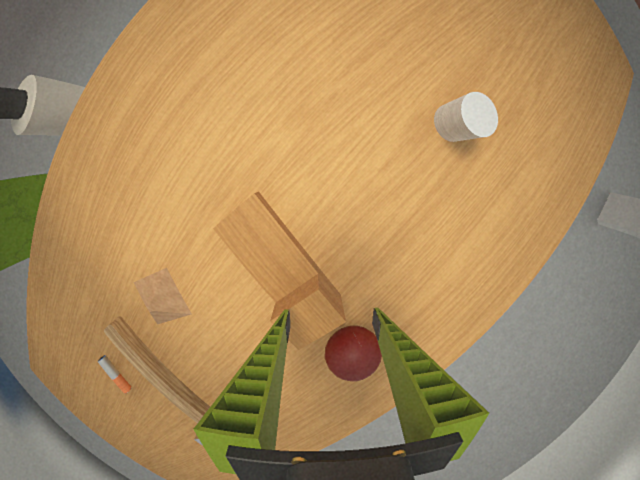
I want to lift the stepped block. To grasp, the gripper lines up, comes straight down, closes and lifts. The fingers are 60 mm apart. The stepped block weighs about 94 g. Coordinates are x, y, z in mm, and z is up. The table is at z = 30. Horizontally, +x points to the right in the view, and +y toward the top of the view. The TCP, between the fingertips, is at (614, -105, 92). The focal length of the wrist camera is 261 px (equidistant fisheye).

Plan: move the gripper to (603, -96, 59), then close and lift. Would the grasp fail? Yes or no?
Yes

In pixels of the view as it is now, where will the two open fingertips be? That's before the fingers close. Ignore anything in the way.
(279, 287) and (352, 286)
